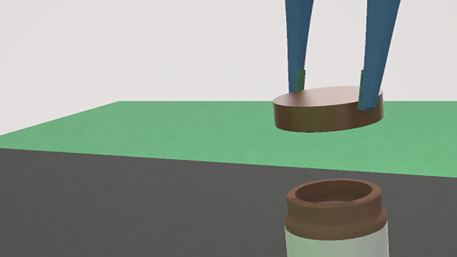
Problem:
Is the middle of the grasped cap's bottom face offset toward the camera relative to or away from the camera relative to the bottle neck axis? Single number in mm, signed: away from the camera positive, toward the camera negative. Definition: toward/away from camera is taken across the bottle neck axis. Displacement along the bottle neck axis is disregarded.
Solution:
0.1
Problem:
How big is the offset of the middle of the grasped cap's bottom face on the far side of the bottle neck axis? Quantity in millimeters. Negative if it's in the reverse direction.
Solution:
0.1
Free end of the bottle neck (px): (333, 191)
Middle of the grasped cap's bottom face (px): (328, 120)
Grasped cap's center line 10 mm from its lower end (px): (327, 100)
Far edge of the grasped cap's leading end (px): (327, 110)
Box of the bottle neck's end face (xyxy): [288, 178, 379, 205]
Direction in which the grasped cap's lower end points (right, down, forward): [0.12, 0.95, 0.28]
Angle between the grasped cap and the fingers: 13 degrees
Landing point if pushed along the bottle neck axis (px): (333, 191)
